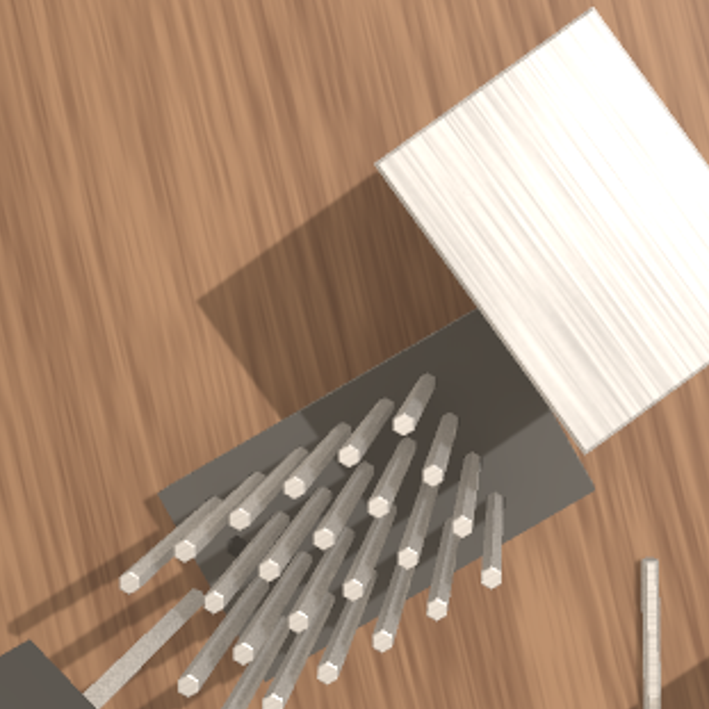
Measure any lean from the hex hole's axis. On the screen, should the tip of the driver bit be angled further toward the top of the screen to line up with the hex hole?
No
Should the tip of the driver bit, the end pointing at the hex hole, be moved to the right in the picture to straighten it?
No
